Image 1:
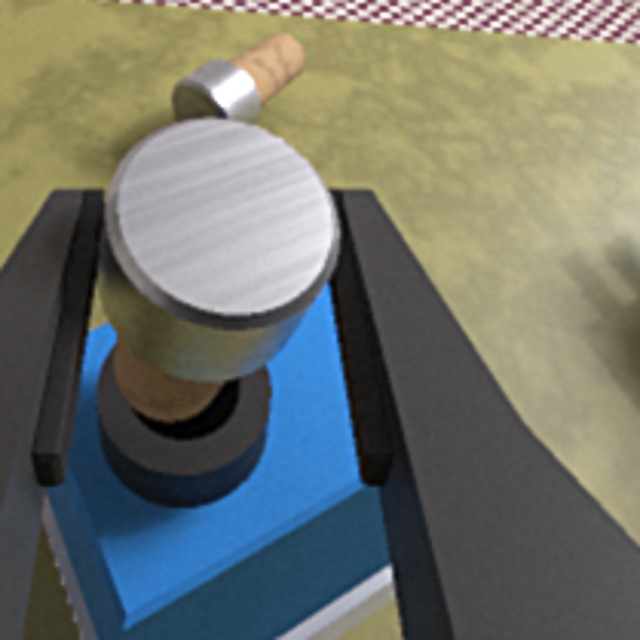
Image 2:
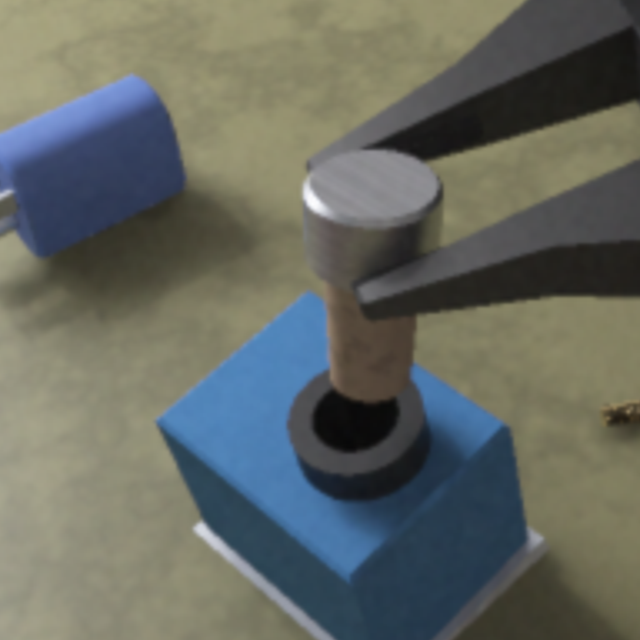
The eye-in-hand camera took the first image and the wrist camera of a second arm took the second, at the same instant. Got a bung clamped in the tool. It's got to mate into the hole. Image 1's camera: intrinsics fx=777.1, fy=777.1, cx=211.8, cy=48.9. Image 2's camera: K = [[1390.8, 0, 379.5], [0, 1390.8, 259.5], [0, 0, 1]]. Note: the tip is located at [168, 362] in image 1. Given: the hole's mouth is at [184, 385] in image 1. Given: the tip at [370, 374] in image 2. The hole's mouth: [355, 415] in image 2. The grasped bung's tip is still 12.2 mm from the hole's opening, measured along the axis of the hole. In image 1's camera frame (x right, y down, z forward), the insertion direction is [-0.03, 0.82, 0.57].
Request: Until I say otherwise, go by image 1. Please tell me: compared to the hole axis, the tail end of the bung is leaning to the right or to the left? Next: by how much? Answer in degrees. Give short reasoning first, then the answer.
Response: Tip at [168, 362]
30 mm back along its center line: [209, 254]
If it were straight, that would be at [168, 196]
The difference has a component of 40.9 px to the right
At about 9.62 px/mm, that's 40.9 / 9.62 = 4.3 mm
Its tail end leans asin(4.3 / 30) = 8° that way, so its tip points to the left
So: right, 8°
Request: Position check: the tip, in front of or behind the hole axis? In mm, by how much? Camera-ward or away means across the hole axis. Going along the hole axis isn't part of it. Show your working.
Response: Image 1: tip at [168, 362], hole at [184, 385]
Image 2: tip at [370, 374], hole at [355, 415]
Let g be the gap along the axis, d the offset away from image 1's camera, and s the offset to the right in image 1
s ≈ -2.2 mm
In image 1 it looks 2.7 mm out along the axis: 0.53 g + 0.85 d + 0.01 s = 2.7
In image 2 it looks 6.0 mm out along the axis: 0.61 g - 0.05 d + 0.79 s = 6.0
Solving: g = 12.3 mm, d = -4.5 mm
So: in front, 4.5 mm
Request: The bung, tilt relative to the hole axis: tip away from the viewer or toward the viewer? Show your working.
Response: Tip at [168, 362]
30 mm back along its center line: [209, 254]
If it were straight, that would be at [168, 196]
The difference has a component of 50.3 px toward the viewer
At about 7.23 px/mm, that's 50.3 / 7.23 = 7.0 mm
Its tail end leans asin(7.0 / 30) = 13° that way, so its tip points away from the viewer
So: away
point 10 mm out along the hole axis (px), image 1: [185, 342]
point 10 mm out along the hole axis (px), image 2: [345, 381]
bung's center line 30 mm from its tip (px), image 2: [373, 230]
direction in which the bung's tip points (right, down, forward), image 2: [-0.02, 0.81, 0.58]
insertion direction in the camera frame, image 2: [0.16, 0.67, 0.73]
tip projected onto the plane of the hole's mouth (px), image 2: [382, 415]
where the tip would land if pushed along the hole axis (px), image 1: [168, 415]
